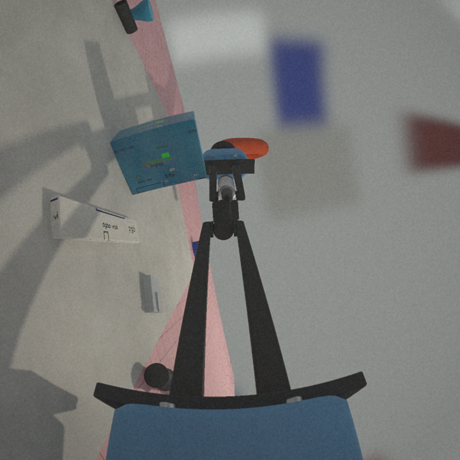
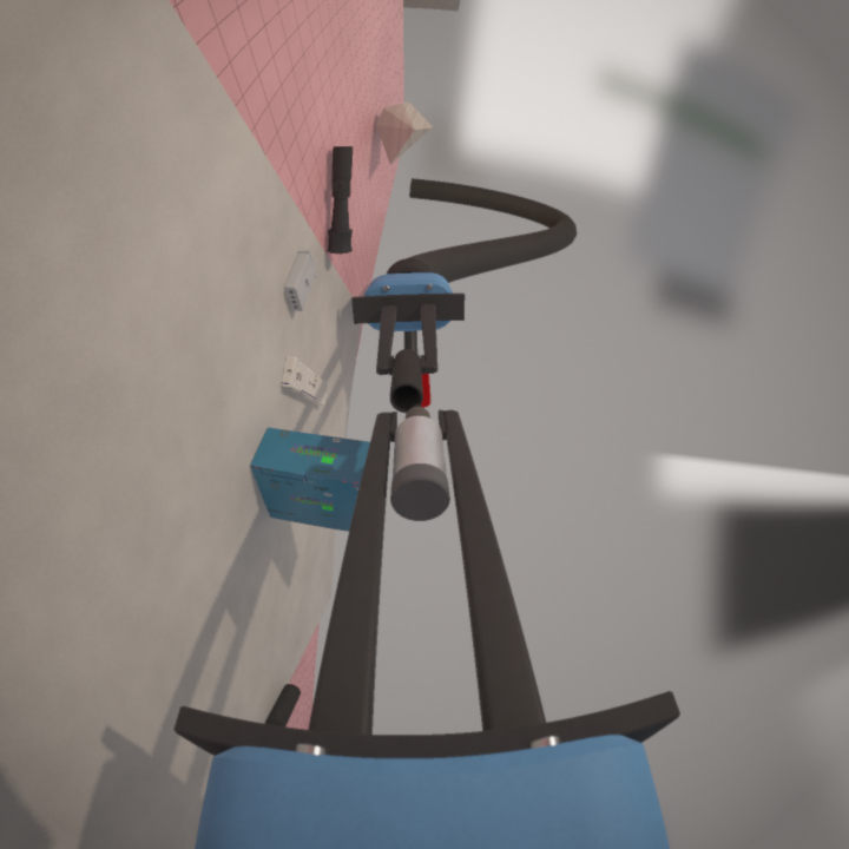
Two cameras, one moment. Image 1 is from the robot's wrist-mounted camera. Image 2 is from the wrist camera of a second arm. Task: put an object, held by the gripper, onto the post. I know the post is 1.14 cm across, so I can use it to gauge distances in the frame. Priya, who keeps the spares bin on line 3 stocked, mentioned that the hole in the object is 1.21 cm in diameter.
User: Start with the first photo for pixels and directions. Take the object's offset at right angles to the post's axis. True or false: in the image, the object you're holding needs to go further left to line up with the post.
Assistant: False

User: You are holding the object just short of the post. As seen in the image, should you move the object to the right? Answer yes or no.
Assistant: Yes

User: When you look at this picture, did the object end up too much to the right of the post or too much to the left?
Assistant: left

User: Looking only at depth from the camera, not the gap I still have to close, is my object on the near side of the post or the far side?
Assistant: It's on the far side.

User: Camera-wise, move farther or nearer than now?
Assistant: Nearer

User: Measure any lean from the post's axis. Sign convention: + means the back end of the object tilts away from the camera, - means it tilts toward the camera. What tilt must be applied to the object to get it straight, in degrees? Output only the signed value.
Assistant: +1.5

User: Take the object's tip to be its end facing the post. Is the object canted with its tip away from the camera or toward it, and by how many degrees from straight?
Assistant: Tip away from the camera, 1.5°
